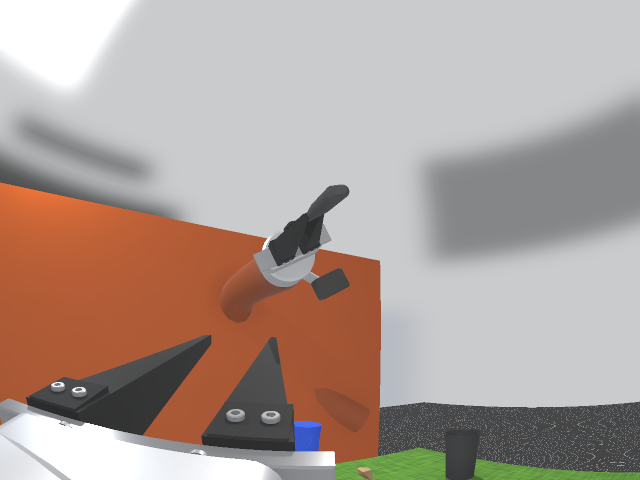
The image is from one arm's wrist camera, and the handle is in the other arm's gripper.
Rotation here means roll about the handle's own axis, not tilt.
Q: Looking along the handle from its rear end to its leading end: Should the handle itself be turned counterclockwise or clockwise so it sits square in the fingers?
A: Clockwise
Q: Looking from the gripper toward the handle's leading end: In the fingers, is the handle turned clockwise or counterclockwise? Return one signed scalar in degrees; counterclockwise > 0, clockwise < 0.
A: +14
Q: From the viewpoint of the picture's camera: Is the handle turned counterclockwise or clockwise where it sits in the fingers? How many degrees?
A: 14° clockwise
